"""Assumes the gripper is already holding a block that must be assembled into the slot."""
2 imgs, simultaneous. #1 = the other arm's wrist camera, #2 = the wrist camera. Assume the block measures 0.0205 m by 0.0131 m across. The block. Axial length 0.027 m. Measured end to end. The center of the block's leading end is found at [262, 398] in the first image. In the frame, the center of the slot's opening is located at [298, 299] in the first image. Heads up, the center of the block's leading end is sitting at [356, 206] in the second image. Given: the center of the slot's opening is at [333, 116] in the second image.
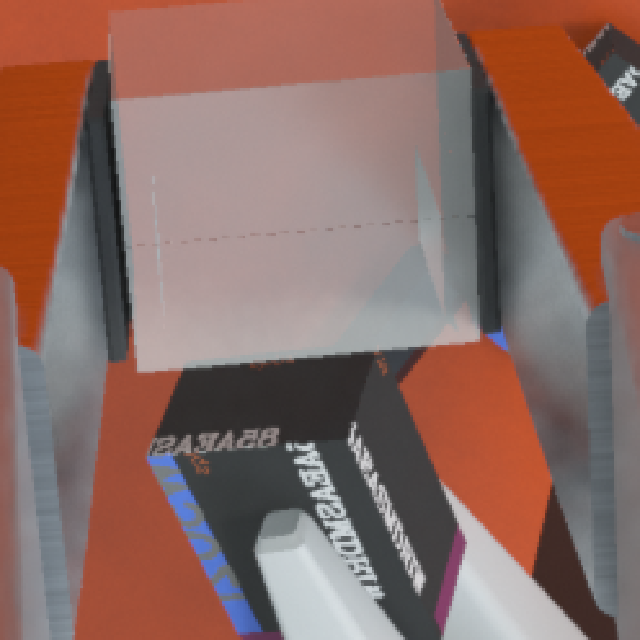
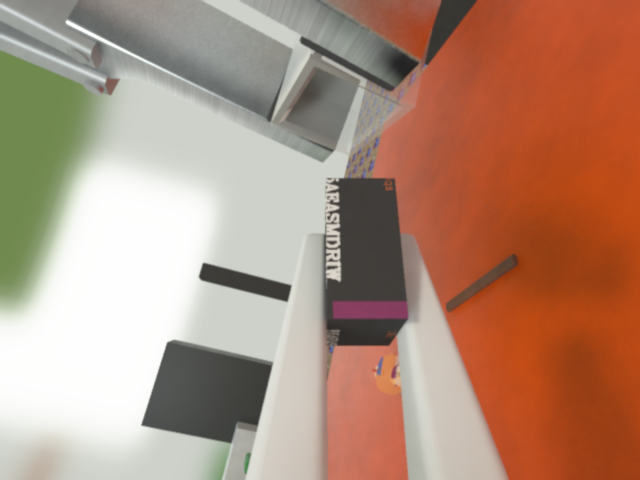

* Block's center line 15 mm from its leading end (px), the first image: [317, 511]
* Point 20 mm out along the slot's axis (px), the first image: [311, 498]
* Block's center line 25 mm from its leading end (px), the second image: [361, 322]
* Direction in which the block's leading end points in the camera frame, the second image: [0.00, -0.90, 0.44]
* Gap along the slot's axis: 15.3 mm
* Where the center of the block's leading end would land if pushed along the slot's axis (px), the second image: [371, 141]
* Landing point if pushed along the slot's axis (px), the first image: [251, 250]
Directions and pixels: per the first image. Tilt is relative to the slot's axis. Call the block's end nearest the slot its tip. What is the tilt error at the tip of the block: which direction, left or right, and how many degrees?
Left, 17°
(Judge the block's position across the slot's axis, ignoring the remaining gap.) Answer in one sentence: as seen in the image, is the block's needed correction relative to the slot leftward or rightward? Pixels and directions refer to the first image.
Its needed correction is rightward.
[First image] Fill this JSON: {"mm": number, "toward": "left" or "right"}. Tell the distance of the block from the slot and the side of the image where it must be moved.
{"mm": 3.8, "toward": "right"}
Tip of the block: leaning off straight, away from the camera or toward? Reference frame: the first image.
Toward
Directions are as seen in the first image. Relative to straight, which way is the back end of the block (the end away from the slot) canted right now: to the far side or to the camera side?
Far side
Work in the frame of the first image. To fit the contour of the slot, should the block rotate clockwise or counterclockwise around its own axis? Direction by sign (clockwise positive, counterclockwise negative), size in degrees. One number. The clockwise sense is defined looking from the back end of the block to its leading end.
22
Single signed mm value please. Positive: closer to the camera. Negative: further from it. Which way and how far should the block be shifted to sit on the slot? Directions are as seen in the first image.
10.5
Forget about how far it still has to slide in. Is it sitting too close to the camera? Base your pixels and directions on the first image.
No
